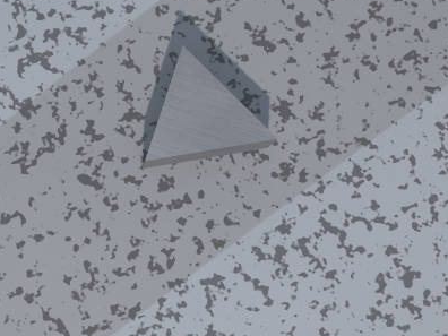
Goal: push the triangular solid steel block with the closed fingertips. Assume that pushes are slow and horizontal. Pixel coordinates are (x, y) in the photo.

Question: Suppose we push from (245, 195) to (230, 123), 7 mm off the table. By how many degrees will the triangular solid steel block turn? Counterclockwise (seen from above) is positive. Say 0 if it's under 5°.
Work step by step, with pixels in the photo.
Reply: In the photo, it goes mostly up.
The center of mass is at (198, 119).
The push's line passes right of the center of mass.
Pushing up, right of the center of mass, turns it counterclockwise.
Answer: 33
